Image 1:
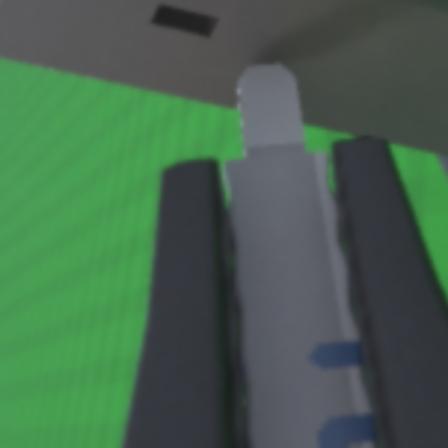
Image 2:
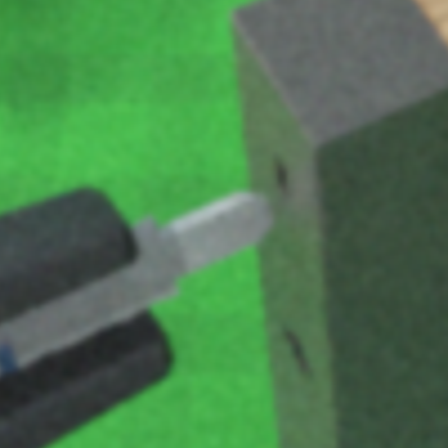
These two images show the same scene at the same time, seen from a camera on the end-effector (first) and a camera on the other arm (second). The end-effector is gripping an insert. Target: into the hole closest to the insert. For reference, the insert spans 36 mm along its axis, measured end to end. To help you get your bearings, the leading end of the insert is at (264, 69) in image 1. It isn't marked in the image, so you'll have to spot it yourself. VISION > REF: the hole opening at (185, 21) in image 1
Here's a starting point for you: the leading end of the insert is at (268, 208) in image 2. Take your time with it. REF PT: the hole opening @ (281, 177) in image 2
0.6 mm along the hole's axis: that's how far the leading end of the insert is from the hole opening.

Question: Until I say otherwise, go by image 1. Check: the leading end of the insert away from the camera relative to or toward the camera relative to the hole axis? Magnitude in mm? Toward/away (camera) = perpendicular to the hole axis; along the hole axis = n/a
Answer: 5.9 mm away
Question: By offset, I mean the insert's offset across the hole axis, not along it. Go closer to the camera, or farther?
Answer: Closer.
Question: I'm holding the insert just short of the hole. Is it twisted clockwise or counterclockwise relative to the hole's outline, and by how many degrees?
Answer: Counterclockwise, 24 degrees.
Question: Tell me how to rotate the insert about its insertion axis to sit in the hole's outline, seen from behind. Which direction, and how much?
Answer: Clockwise, 24 degrees
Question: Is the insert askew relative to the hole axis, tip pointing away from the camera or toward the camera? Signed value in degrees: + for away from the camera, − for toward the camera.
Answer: 0
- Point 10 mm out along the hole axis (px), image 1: (189, 106)
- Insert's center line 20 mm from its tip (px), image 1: (288, 257)
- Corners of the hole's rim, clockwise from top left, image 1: (159, 4), (219, 19), (210, 38), (150, 23)
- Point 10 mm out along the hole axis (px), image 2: (186, 220)
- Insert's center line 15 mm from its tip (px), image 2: (129, 271)
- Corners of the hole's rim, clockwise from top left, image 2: (274, 152), (285, 170), (288, 202), (277, 185)
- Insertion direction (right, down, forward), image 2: [0.91, -0.35, 0.22]
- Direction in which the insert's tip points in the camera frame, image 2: [0.91, -0.35, 0.22]
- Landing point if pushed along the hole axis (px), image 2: (273, 206)
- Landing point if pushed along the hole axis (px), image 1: (263, 64)
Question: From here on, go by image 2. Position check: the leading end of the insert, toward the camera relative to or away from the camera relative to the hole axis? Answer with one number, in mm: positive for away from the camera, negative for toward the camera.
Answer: 8.4
